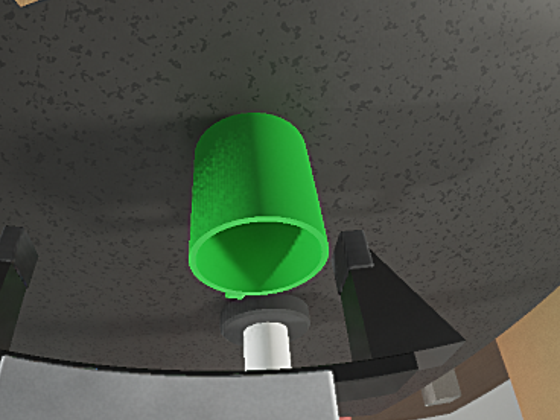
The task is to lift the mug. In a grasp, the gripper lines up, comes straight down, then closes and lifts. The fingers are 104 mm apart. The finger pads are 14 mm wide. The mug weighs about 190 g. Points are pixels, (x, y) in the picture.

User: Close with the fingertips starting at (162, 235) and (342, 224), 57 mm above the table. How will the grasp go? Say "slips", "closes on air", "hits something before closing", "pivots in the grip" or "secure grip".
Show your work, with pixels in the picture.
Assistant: Way in: clear.
The fingers overlap it by 25 mm from their tips.
Width at the pads: 72 mm
Once gripped, the pads press on it head-on.
Weight: about 190 g
Center of mass: (251, 203), 1 mm horizontally from the middle of where it's gripped
The pads can hold that.
Answer: secure grip
